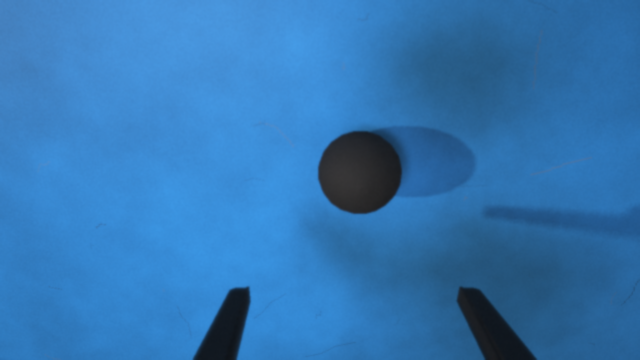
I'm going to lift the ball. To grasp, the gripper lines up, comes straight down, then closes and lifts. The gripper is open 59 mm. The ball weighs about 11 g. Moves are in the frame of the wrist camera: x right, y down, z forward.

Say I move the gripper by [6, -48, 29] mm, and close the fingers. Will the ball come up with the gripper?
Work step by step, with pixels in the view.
Open fingertips: [283, 137] and [444, 137]
Their height above the table: 22 mm
Way in: clear.
The fingers overlap it by 3 mm from their tips.
They meet a corner or a slope.
That's too steep for friction to hold.
Answer: No
